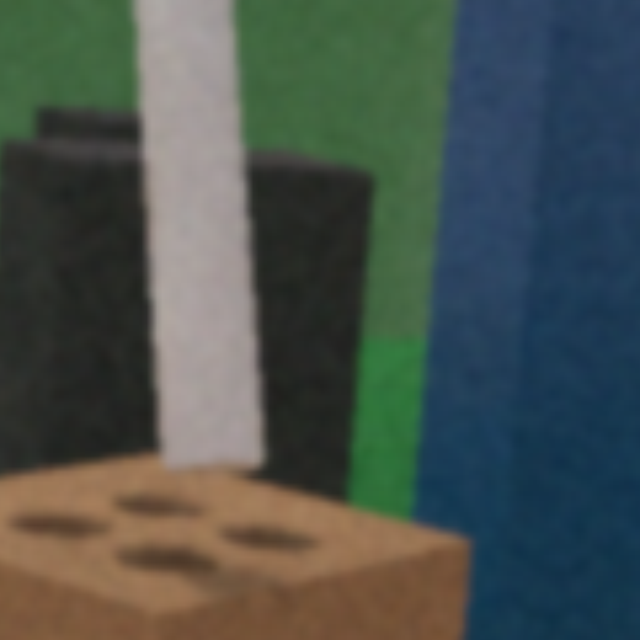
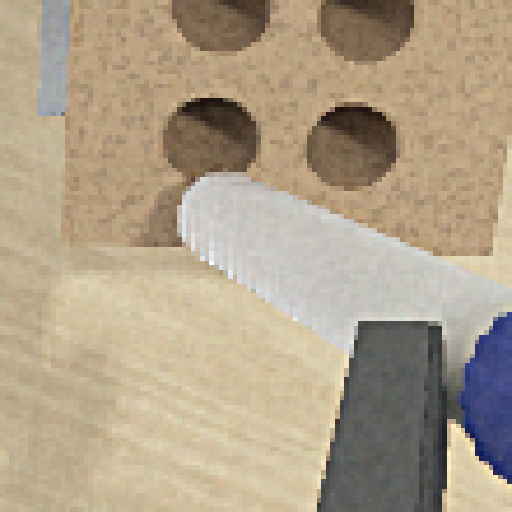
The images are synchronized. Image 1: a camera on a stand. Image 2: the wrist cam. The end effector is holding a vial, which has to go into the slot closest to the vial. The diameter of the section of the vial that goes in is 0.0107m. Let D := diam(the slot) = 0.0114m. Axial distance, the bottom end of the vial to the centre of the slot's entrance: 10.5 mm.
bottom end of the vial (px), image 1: (213, 468)
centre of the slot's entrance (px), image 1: (169, 557)
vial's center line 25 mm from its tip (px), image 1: (198, 240)
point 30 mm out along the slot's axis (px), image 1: (191, 281)
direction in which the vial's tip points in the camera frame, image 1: [0.06, 0.96, -0.26]
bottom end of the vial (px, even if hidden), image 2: (222, 216)
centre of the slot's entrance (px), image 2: (212, 143)
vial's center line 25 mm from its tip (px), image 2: (281, 247)
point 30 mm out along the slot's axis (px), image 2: (226, 262)
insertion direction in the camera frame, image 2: [-0.22, -0.43, 0.88]
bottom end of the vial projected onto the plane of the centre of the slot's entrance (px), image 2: (217, 176)
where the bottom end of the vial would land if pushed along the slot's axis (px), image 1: (205, 565)

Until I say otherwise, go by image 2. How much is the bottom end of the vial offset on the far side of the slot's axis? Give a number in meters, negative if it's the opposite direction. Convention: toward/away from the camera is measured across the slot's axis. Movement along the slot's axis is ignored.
0.0045

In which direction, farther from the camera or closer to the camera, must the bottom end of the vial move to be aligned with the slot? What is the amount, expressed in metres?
0.0045 m closer

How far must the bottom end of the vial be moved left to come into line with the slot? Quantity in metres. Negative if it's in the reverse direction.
0.0002

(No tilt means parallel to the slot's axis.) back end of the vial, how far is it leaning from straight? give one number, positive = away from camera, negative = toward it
-17.6°

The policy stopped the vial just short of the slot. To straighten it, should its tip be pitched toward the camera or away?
Its tip should be pitched toward the camera.

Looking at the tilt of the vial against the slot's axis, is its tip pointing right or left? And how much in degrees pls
12.8 degrees left

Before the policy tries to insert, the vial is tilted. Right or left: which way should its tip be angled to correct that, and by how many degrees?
Right, 12.8 degrees
